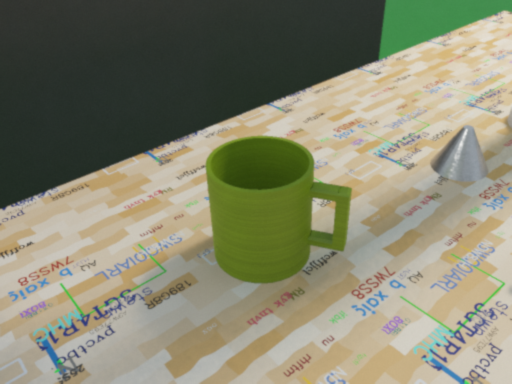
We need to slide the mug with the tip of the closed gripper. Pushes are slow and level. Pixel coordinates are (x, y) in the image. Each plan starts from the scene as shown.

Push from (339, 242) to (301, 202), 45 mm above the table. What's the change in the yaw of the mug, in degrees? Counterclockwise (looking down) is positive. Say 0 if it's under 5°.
35

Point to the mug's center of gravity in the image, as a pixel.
(268, 216)

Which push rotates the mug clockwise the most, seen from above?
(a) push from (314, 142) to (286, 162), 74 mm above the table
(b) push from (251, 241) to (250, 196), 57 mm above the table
(b)
